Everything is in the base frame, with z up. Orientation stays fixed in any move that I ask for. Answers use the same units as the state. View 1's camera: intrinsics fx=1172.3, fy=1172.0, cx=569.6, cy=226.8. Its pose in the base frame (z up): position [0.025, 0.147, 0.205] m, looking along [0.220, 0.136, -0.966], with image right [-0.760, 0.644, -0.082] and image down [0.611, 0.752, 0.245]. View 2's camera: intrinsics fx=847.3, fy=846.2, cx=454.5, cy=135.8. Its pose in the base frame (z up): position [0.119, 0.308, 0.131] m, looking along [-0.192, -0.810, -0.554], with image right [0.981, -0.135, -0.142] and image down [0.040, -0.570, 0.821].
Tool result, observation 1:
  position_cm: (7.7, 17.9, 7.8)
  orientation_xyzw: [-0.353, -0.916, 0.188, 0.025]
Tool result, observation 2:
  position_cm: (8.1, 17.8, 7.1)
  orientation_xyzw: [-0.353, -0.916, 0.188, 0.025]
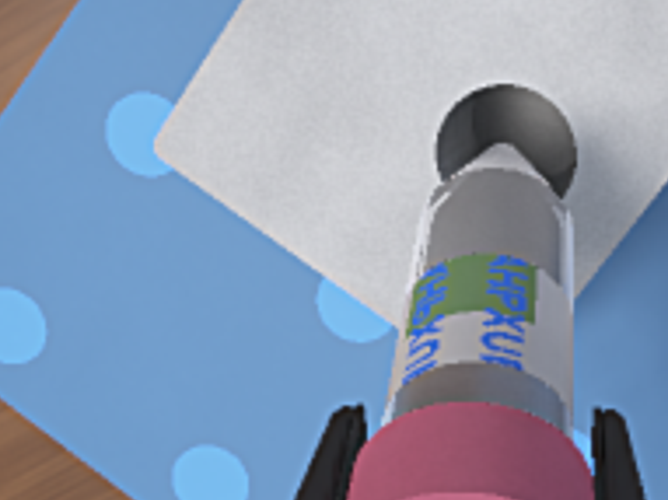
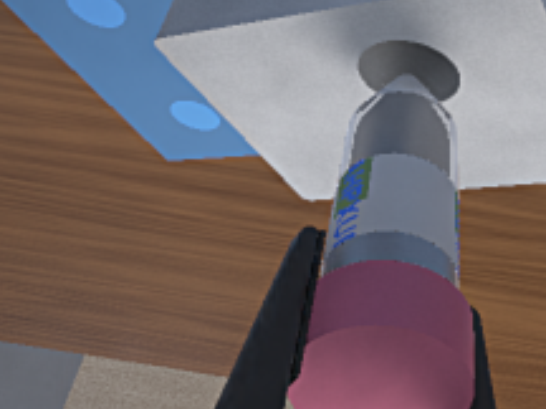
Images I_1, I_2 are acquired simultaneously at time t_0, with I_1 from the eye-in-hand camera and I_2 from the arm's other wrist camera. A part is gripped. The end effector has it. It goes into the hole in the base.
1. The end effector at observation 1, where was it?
(7.7, 17.9, 7.8)

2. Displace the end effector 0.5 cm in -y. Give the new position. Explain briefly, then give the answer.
Now at (8.1, 17.8, 7.1)
Move by (0.0, -0.5, 0.0)
x: 8.1 + 0.0 = 8.1
y: 17.8 - 0.5 = 17.3
z: 7.1 + 0.0 = 7.1
Answer: (8.1, 17.3, 7.1)

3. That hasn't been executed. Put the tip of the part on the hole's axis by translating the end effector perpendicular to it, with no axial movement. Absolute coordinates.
(8.1, 17.8, 7.1)

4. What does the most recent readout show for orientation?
[-0.353, -0.916, 0.188, 0.025]
